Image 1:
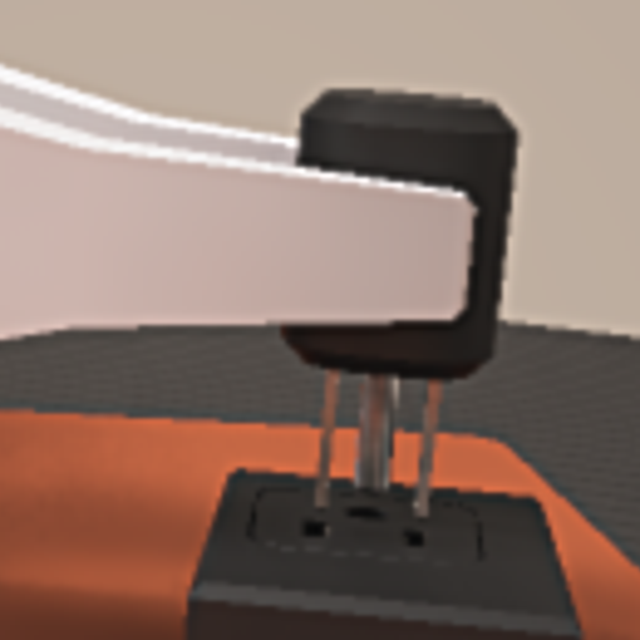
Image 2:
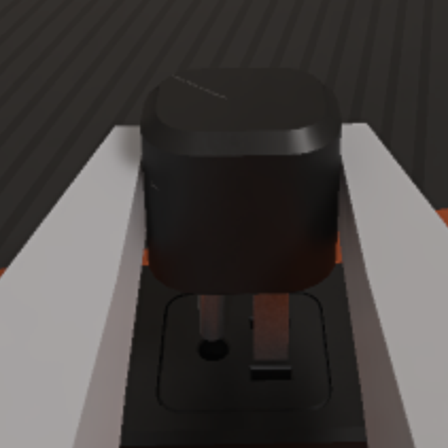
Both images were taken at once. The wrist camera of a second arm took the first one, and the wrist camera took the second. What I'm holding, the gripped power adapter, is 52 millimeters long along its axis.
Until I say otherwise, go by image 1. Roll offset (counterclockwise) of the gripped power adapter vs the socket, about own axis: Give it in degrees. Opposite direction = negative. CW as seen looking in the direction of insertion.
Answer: 0
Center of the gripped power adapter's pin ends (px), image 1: [370, 498]
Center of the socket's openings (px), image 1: [365, 523]
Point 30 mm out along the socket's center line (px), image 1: [387, 295]
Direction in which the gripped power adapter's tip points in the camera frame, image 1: [-0.07, 0.97, 0.21]
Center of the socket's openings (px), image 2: [243, 347]
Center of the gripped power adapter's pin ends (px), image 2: [242, 332]
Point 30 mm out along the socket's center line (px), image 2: [242, 220]
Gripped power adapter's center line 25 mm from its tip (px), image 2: [242, 225]
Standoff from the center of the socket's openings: 3.3 mm
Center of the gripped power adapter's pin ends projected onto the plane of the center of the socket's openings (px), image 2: [243, 346]
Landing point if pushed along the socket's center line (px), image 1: [368, 523]
